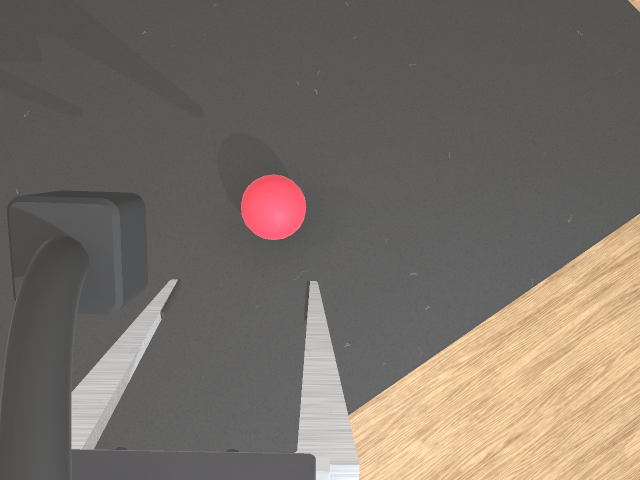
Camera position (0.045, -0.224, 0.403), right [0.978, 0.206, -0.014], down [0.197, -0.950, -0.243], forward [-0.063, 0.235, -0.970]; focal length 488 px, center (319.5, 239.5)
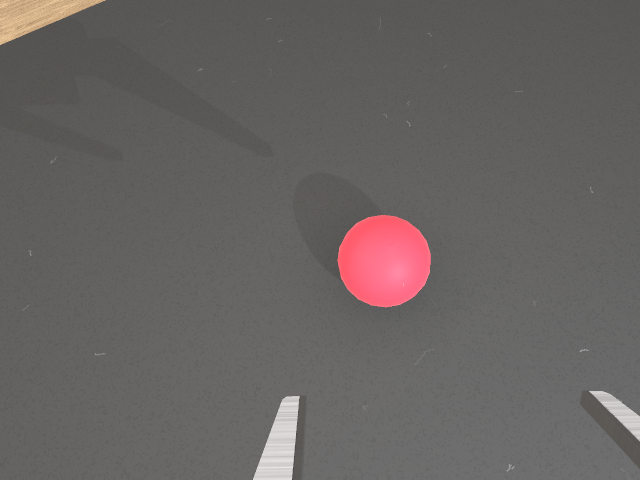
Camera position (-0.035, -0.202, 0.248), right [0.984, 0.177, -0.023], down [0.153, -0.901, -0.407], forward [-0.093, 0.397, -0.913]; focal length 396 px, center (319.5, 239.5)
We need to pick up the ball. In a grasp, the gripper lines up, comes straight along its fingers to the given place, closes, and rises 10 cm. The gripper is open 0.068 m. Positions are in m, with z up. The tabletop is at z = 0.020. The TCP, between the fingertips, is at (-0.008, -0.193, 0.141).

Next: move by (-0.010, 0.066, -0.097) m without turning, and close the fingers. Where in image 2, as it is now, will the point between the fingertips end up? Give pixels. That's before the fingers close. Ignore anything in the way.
(384, 273)

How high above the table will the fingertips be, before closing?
0.024 m

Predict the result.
It's held firmly, and lifts cleanly.

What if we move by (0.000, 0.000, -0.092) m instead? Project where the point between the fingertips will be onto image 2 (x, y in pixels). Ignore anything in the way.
(391, 407)

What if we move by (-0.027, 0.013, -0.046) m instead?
(340, 353)
